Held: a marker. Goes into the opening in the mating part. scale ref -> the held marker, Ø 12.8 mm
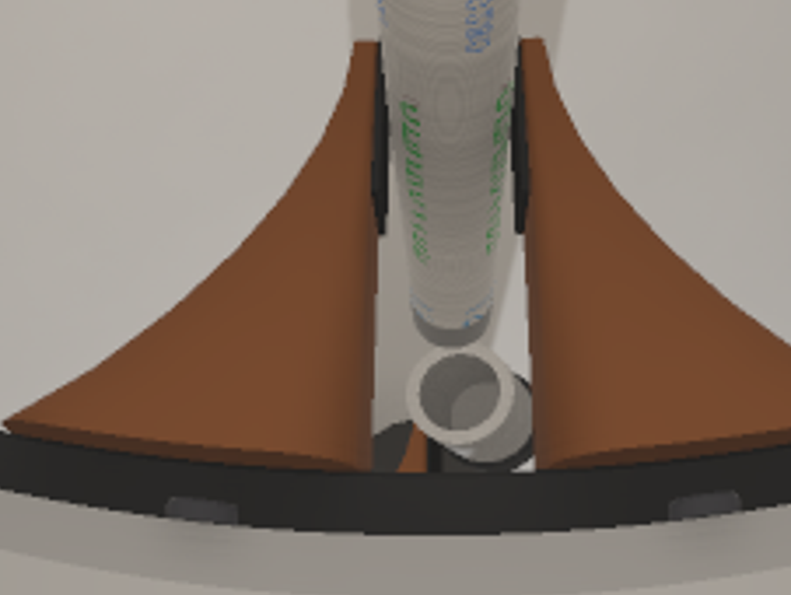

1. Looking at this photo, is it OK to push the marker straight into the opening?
Not yet. Tilt the marker's rear end 12.8 degrees to the left and 2.1 degrees toward the bottom of the picture, pivoting on its leading end. Move the marker 7.4 mm to the left and 4.9 mm toward the bottom of the picture. Then guide it straight in.
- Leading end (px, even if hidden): (451, 314)
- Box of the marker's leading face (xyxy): [419, 284, 484, 344]
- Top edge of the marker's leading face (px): (451, 284)
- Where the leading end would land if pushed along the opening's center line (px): (495, 366)
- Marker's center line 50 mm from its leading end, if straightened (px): (355, 192)
